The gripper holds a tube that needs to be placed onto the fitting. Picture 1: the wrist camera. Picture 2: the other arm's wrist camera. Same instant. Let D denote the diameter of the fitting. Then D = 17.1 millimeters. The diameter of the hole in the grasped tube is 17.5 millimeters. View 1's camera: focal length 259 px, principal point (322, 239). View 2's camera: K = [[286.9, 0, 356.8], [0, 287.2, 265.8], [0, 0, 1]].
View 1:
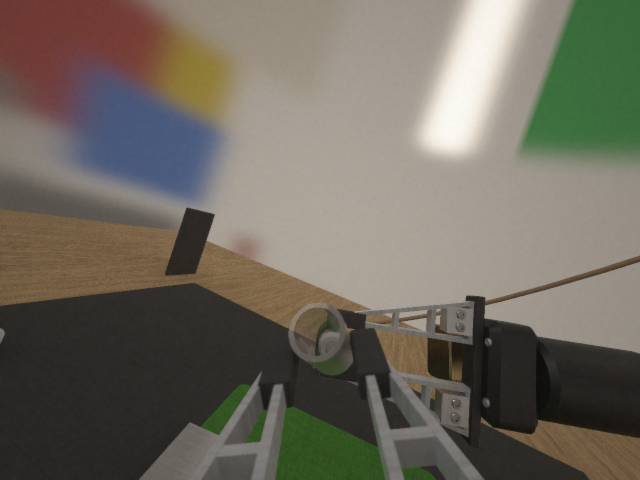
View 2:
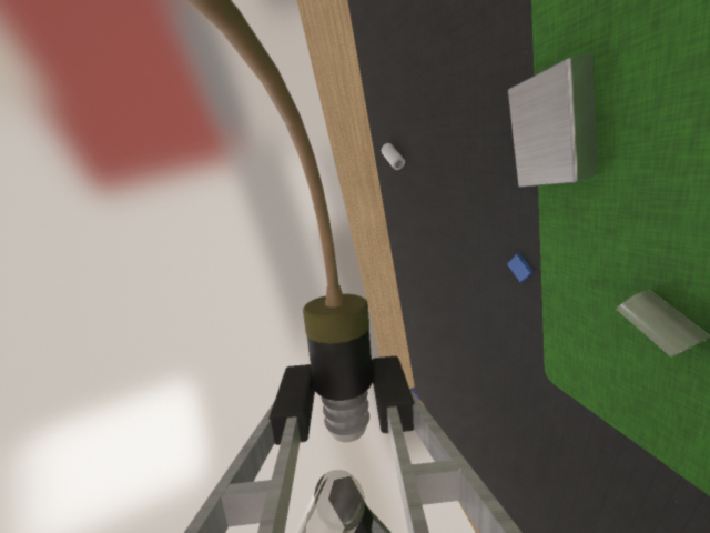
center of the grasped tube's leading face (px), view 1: (332, 350)
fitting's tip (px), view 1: (332, 348)
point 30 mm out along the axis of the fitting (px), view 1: (332, 362)
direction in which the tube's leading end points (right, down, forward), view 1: [0.20, 0.55, 0.81]
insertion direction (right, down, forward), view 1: [0.04, 0.18, 0.98]
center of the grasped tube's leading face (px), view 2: (340, 497)
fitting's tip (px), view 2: (348, 427)
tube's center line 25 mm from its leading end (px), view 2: (324, 529)
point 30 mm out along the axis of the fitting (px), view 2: (354, 492)
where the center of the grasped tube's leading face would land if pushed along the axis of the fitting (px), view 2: (331, 428)
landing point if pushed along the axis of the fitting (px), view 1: (332, 337)
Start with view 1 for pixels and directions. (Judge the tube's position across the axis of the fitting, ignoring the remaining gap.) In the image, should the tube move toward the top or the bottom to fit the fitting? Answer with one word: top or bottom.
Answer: bottom
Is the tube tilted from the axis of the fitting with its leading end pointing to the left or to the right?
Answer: right
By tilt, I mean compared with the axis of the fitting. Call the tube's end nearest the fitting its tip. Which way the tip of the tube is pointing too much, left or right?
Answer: It points too much to the right.
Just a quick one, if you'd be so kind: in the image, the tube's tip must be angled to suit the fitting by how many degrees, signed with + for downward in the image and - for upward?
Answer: -24°
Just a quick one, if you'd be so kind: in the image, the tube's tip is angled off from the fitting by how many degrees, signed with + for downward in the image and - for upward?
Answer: +24°
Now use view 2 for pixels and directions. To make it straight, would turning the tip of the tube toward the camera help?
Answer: No
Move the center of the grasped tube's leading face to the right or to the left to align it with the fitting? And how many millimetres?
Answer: right, 6.0 mm
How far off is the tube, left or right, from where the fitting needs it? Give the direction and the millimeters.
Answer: 6.0 mm left
